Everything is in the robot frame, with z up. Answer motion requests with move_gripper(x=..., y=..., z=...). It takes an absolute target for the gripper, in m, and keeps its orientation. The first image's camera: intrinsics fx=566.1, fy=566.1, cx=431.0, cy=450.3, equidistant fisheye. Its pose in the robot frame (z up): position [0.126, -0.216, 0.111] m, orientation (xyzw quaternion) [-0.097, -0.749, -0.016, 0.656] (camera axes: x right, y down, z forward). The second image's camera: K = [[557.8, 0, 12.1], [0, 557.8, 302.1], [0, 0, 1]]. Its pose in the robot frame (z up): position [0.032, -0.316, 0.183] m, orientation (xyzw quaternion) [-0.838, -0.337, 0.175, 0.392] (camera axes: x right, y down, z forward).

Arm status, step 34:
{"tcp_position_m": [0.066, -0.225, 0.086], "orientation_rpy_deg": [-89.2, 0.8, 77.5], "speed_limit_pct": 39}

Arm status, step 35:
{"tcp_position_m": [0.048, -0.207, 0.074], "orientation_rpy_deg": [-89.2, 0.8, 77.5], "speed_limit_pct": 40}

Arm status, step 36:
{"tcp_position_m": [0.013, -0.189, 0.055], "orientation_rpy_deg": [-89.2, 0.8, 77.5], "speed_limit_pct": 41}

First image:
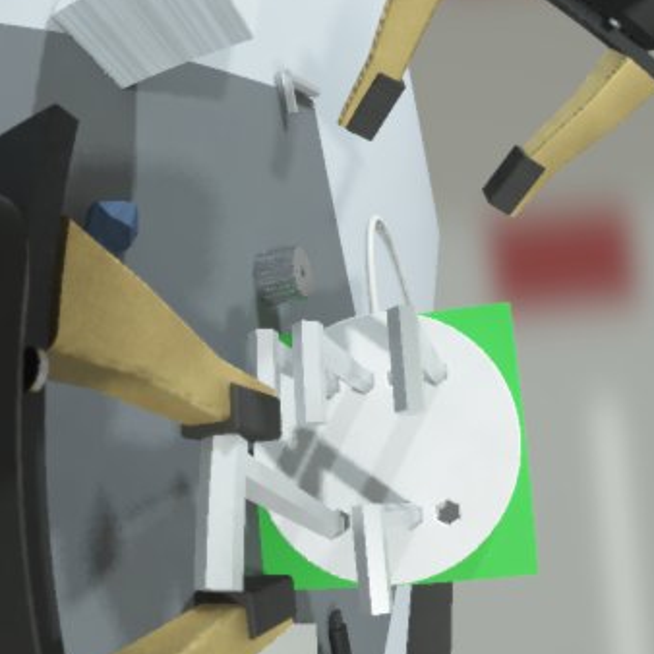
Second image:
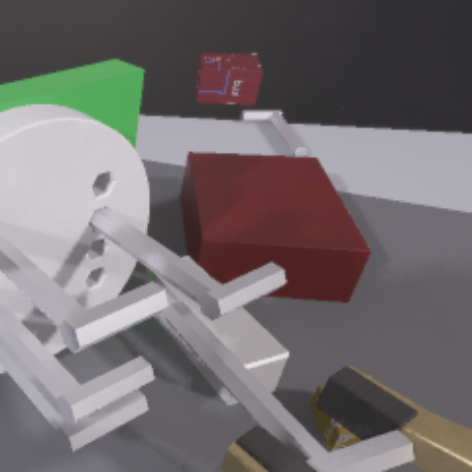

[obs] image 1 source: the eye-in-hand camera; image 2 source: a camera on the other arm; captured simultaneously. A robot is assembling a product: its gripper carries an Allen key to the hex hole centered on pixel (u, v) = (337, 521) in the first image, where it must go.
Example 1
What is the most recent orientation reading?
[-89.2, 0.8, 77.5]

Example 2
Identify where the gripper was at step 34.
[0.066, -0.225, 0.086]
